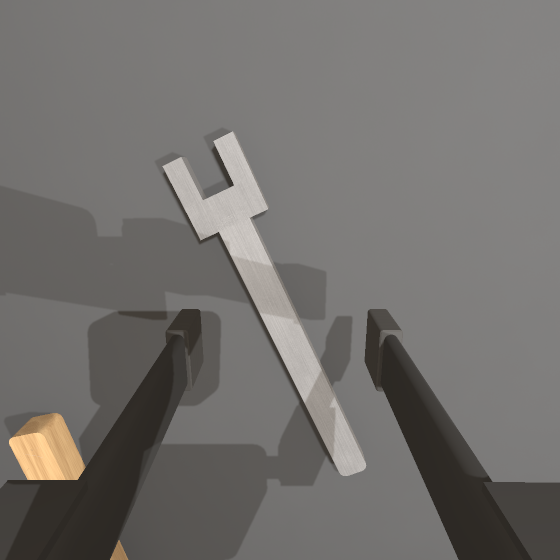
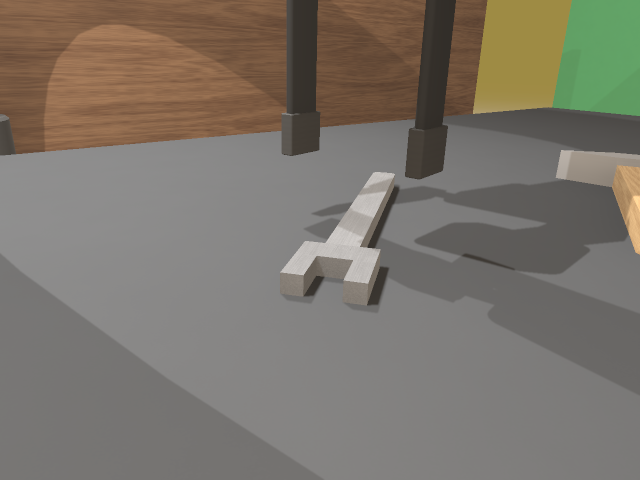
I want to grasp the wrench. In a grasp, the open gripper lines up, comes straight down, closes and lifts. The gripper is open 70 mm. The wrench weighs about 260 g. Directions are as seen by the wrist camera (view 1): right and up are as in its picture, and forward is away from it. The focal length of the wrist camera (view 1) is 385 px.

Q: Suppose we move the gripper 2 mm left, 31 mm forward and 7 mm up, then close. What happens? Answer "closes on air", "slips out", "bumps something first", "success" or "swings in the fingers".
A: success

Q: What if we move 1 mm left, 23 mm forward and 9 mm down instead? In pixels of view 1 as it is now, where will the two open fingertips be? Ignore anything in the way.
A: [210, 348] and [353, 348]

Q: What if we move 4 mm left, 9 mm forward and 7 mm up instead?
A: [196, 318] and [352, 318]

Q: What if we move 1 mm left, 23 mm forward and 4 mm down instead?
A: [209, 338] and [353, 338]

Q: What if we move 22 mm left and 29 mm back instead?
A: [123, 348] and [321, 348]

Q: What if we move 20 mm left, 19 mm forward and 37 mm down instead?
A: [168, 407] and [314, 408]
